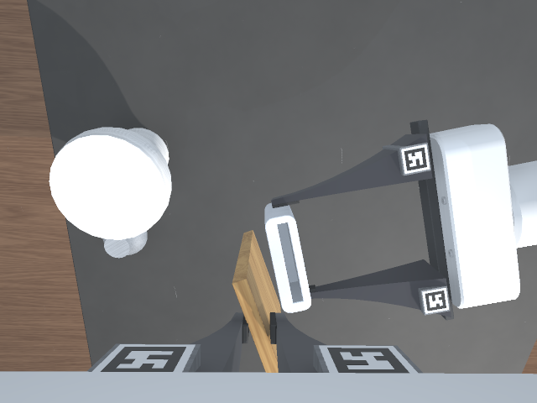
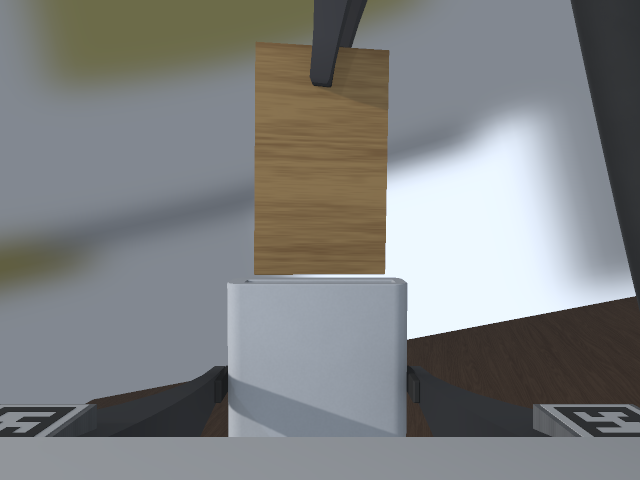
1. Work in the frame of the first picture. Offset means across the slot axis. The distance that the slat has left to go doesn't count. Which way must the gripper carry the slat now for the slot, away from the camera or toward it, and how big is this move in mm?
Toward the camera, 2 mm.
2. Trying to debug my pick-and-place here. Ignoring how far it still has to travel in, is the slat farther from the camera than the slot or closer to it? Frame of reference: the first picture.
Farther
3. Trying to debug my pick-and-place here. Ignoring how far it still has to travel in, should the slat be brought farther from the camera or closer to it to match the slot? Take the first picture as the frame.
Closer
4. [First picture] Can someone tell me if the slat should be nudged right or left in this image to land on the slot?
It should be nudged right.
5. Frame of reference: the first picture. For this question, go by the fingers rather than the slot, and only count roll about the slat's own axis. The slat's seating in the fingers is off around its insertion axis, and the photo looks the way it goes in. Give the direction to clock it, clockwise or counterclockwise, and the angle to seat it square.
clockwise, 20°
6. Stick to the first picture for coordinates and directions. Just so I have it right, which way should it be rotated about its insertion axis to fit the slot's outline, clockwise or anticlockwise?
Clockwise
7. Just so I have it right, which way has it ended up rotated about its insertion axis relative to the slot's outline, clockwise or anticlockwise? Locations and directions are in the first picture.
Anticlockwise
